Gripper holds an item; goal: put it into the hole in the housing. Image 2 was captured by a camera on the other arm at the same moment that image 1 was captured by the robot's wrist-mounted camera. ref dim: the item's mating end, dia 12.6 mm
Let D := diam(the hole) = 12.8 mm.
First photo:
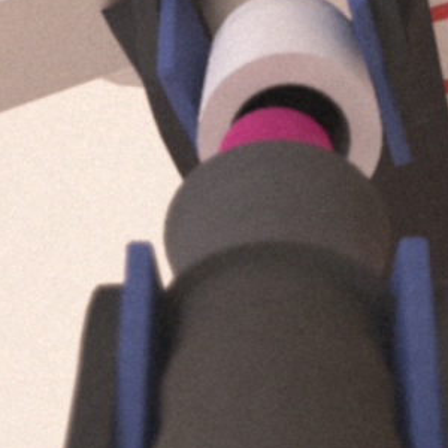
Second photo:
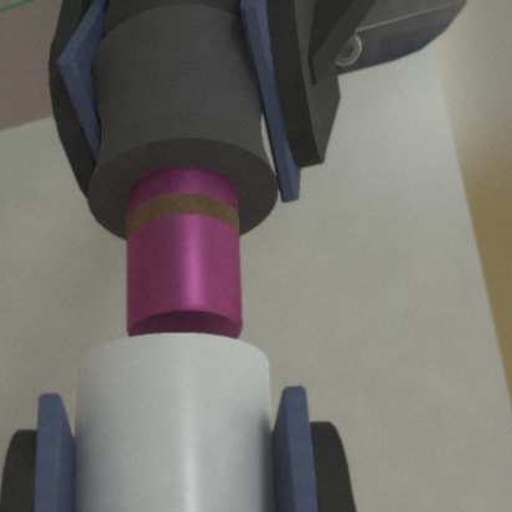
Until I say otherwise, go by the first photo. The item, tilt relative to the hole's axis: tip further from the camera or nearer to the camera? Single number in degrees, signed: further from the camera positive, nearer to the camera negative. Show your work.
Tip at x=275, y=159
30 mm back along its center line: x=276, y=329
If it were straight, that would be at x=276, y=317
The difference has a component of 13.0 px further from the camera
At about 9.78 px/mm, that's 13.0 / 9.78 = 1.3 mm
Its rear end leans asin(1.3 / 30) = 2° that way, so its tip points nearer to the camera
Final answer: -2
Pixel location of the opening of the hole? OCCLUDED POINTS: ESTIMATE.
x=289, y=142
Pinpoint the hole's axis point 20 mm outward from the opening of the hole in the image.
x=292, y=231
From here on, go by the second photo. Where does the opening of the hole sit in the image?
x=170, y=369
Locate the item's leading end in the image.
x=184, y=334
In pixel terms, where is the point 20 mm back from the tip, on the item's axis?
x=181, y=173
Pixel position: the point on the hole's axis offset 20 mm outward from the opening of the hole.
x=166, y=200
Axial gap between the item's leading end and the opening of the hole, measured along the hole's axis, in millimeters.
3.7 mm
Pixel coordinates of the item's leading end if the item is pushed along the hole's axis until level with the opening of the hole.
x=185, y=367
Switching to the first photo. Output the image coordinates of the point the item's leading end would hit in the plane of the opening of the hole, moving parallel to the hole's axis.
x=275, y=144
